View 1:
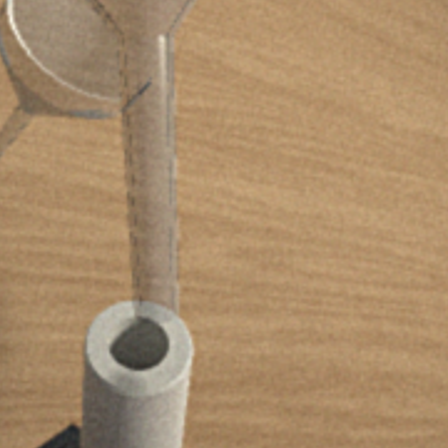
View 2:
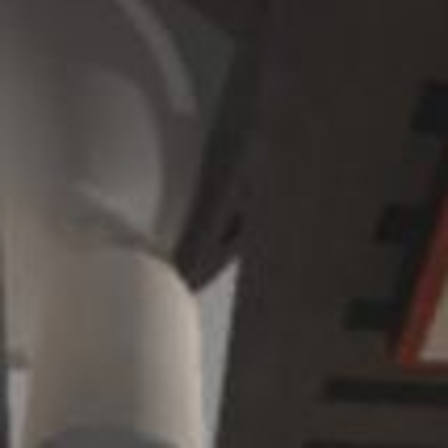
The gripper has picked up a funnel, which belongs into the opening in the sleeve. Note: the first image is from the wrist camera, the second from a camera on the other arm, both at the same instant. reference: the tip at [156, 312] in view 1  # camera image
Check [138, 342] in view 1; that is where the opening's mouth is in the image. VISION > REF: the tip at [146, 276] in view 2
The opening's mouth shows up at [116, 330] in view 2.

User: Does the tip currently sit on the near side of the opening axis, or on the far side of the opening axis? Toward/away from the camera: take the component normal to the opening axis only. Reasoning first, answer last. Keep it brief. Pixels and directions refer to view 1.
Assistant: View 1: tip at [156, 312], opening at [138, 342]
View 2: tip at [146, 276], opening at [116, 330]
Let g be the gap along the axis, d the offset away from view 1's camera, and s the offset to the right in view 1
s ≈ 2.1 mm
In view 1 it looks 3.6 mm out along the axis: 0.64 g + 0.77 d - 0.01 s = 3.6
In view 2 it looks 4.8 mm out along the axis: 0.48 g - 0.81 d - 0.33 s = 4.8
Solving: g = 8.1 mm, d = -2.0 mm
Final answer: near side
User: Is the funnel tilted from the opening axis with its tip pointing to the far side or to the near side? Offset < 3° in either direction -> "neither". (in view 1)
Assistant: near side
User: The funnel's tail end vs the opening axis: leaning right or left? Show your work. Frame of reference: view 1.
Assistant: Tip at [156, 312]
30 mm back along its center line: [147, 80]
If it were straight, that would be at [174, 108]
The difference has a component of 30.4 px left
At about 8.43 px/mm, that's 30.4 / 8.43 = 3.6 mm
Its tail end leans asin(3.6 / 30) = 7° that way, so its tip points right
Final answer: left
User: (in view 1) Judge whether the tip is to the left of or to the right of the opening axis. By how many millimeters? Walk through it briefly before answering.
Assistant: Tip at [156, 312], opening at [138, 342]
Gap along the axis ≈ 8.0 mm
Pushed straight in, it lands at [152, 356]
Its miss has a component of 15.2 px right
Scale that way ≈ 7.38 px/mm
Offset = 15.2 / 7.38 = 2.1 mm
Final answer: 2.1 mm right
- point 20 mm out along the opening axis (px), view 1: [147, 225]
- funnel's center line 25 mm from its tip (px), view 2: [91, 230]
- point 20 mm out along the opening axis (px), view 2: [120, 226]
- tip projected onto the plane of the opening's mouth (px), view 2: [146, 320]
